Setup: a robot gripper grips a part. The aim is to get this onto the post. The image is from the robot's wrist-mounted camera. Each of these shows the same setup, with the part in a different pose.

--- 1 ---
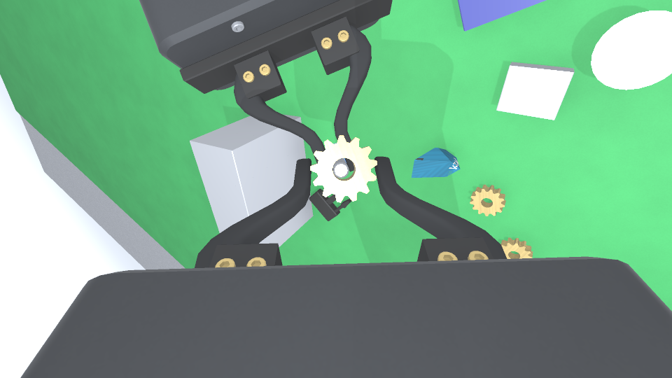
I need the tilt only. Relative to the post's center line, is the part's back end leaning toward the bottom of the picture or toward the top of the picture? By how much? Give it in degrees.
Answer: up, 3°

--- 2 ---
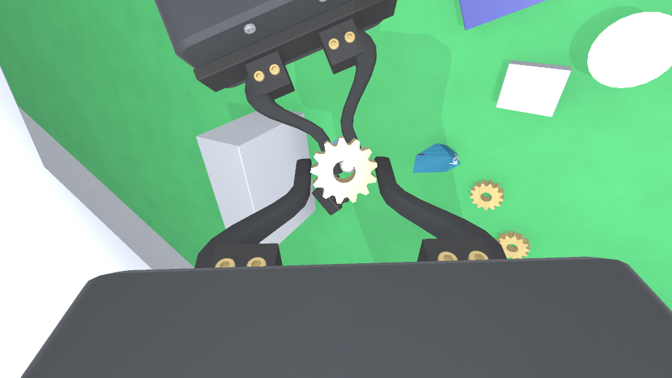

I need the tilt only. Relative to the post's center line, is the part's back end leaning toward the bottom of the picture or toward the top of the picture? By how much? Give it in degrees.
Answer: down, 3°

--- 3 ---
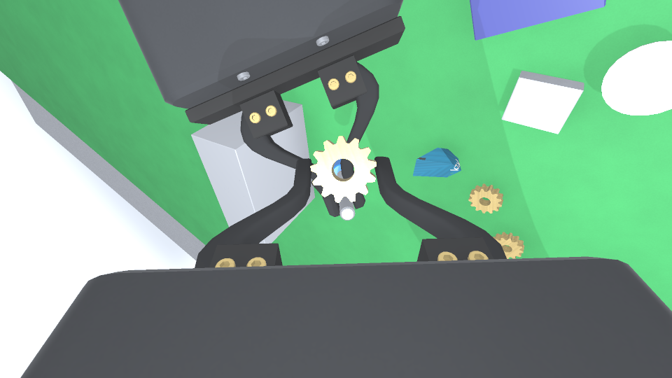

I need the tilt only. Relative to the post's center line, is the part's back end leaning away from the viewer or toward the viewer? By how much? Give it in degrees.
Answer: toward, 11°

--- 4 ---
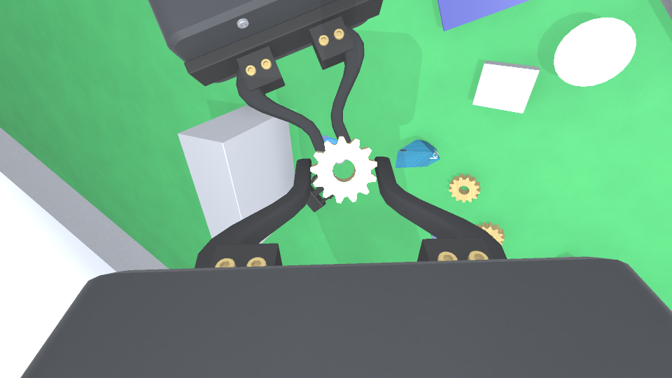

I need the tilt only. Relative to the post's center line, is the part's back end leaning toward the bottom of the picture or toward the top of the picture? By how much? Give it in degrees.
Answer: 0°

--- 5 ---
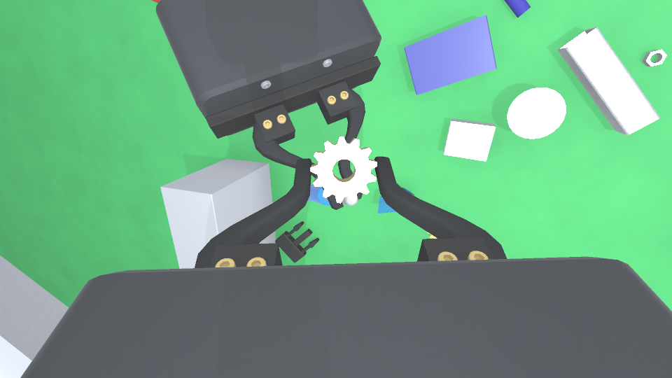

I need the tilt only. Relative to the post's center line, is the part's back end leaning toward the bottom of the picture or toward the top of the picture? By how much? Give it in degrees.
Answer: down, 10°

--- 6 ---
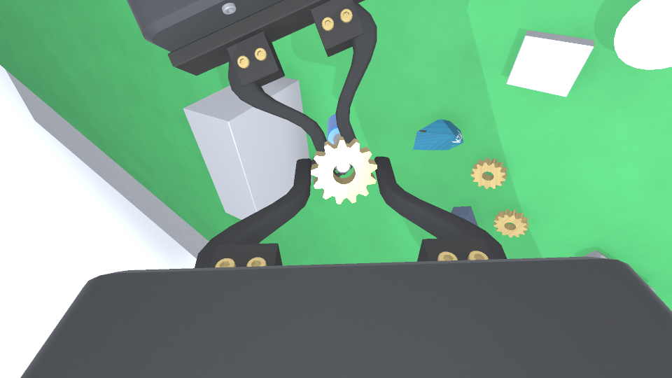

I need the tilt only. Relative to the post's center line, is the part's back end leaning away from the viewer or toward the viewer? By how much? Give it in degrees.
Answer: 0°

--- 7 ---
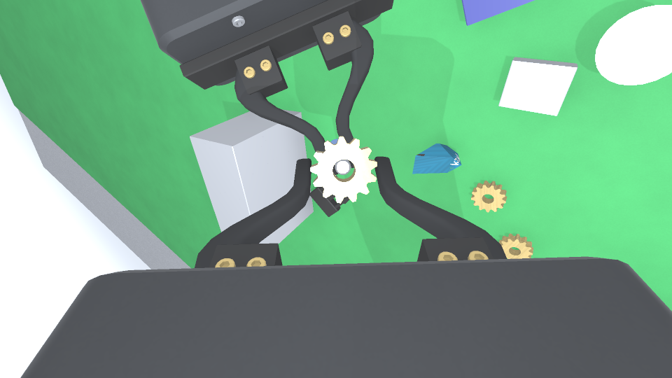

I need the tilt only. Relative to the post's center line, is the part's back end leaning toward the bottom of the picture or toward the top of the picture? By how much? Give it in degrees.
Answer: 0°

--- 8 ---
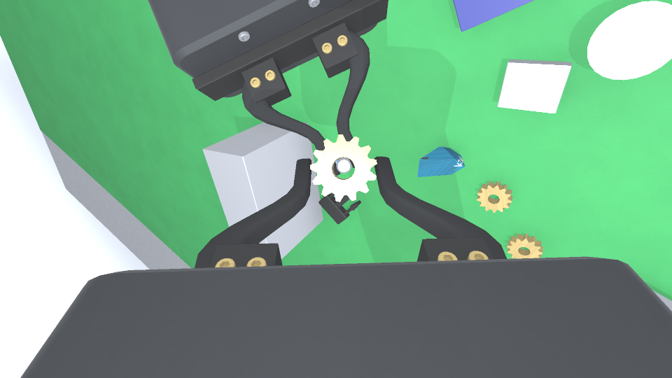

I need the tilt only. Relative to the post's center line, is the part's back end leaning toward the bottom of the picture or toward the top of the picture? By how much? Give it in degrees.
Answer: up, 4°
